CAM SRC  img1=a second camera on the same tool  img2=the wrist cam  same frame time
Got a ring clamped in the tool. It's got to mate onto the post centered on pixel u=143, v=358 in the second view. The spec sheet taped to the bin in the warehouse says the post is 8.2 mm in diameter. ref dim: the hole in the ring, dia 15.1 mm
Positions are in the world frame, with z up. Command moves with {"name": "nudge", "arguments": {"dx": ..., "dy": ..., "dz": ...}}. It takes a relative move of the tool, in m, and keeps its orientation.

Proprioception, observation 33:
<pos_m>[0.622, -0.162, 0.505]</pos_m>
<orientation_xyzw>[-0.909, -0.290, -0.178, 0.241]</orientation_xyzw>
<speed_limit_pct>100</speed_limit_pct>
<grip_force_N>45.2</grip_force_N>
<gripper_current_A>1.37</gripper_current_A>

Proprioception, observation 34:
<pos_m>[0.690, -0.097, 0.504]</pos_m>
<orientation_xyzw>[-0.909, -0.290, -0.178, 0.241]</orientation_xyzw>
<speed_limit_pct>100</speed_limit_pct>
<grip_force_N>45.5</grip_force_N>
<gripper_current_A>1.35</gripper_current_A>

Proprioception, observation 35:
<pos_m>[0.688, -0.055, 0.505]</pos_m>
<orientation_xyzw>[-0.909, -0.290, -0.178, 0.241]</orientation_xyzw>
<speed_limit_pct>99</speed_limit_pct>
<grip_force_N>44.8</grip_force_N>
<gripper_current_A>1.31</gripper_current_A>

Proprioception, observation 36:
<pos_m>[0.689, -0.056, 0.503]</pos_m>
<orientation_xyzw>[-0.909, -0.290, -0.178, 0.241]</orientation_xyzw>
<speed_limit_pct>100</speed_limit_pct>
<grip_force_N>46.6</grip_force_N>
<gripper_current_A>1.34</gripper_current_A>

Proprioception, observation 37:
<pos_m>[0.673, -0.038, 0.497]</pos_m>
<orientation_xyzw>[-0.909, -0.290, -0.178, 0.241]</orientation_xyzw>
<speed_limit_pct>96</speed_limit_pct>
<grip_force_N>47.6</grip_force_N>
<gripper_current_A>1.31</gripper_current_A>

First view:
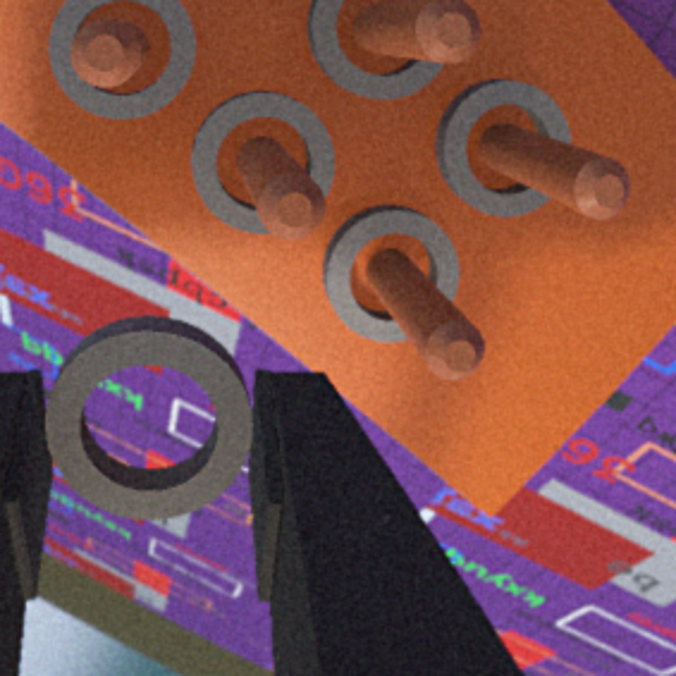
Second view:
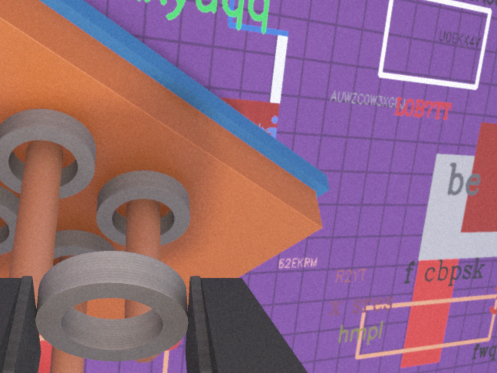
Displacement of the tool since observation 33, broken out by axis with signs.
[0.051, 0.124, -0.008]
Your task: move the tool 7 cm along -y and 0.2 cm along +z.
{"name": "nudge", "arguments": {"dx": 0.000, "dy": -0.070, "dz": 0.002}}
